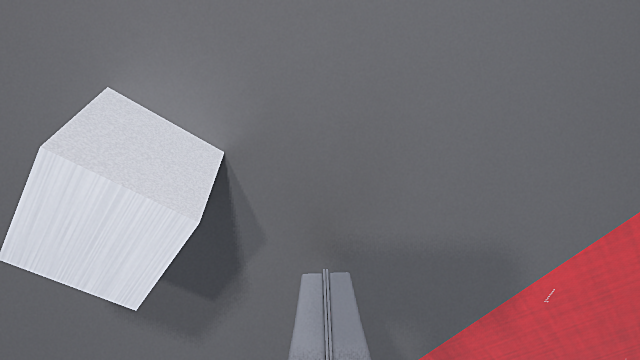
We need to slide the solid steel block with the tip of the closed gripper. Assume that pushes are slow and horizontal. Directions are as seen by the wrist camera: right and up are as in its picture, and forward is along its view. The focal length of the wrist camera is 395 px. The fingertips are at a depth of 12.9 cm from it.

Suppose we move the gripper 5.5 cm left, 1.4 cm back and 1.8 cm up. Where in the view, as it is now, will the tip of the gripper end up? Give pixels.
[137, 235]

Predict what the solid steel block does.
It slides, and turns clockwise by about 40° (seen from above).

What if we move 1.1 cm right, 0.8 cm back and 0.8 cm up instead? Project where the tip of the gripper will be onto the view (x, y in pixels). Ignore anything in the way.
[362, 267]
